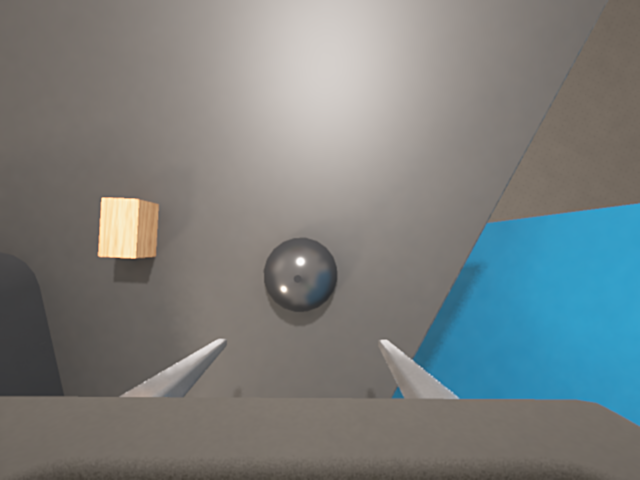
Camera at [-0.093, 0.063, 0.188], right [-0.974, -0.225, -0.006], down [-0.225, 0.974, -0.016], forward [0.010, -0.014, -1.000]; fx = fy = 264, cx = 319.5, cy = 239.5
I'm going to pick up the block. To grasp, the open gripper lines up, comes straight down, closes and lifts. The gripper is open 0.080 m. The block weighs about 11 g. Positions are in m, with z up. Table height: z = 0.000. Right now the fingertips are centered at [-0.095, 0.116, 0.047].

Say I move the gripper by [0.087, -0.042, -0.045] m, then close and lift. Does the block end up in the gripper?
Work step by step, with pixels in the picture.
Open fingertips: [144, 232] and [256, 232]
Their height above the table: 0.002 m
Way in: a finger hits the block at [119, 228].
Answer: No

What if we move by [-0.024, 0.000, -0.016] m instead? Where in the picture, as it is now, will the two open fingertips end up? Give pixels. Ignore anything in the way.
[276, 341] and [412, 342]

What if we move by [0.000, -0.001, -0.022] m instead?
[240, 326] and [370, 327]

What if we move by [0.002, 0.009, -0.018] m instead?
[231, 344] and [365, 345]

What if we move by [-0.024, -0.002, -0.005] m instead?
[273, 344] and [420, 345]

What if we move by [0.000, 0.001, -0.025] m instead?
[241, 328] and [369, 328]

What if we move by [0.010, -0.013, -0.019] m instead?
[226, 306] and [359, 306]

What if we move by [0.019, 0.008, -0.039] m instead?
[217, 325] and [336, 326]
